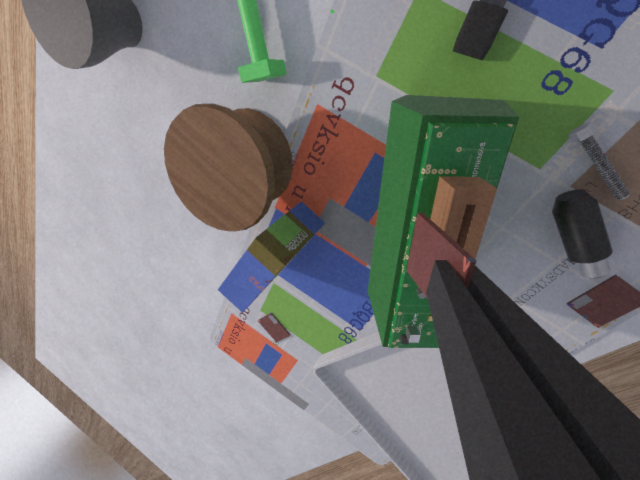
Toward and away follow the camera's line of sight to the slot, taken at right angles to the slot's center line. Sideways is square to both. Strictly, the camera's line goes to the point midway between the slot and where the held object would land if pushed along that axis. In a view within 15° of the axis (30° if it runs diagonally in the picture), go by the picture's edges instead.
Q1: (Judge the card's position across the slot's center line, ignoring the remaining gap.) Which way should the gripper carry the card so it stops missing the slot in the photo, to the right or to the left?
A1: It should carry it to the right.

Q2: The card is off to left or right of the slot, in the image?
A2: Left

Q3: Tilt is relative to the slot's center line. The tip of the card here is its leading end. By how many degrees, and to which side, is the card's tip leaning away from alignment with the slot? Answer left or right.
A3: 6 degrees, left
